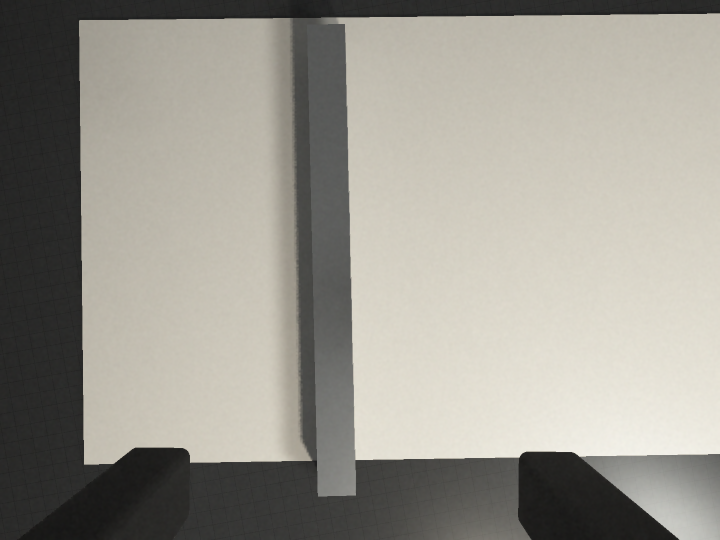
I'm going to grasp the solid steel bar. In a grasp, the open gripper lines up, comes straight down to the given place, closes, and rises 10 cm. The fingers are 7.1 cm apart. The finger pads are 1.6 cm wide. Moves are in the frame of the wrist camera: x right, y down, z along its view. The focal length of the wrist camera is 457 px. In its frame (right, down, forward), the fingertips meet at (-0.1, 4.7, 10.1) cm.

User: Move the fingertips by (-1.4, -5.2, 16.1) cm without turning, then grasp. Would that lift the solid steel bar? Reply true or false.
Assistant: true

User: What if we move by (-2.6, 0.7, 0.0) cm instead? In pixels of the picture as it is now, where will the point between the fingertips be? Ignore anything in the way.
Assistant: (236, 512)
